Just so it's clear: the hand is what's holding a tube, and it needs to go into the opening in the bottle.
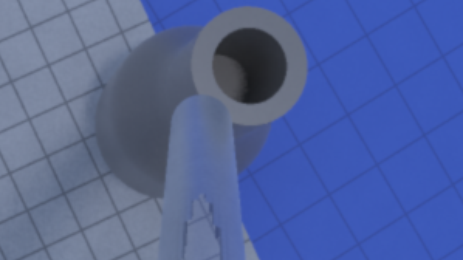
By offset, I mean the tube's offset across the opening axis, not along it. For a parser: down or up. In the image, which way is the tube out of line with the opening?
down
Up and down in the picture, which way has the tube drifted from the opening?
Down
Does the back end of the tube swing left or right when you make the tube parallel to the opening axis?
Right
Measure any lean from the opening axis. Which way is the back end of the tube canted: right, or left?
It's canted left.
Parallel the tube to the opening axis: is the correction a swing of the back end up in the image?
Yes
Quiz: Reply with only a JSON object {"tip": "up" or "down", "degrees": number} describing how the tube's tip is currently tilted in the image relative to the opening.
{"tip": "up", "degrees": 18}
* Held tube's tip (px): (201, 124)
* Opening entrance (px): (249, 66)
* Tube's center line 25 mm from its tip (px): (201, 161)
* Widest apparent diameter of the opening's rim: 77 px
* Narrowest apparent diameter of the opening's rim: 74 px
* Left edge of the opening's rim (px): (212, 65)
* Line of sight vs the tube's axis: 12°
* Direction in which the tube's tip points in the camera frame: [0.00, -0.33, 0.94]
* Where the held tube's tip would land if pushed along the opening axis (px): (193, 130)
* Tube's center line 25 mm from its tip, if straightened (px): (230, 106)
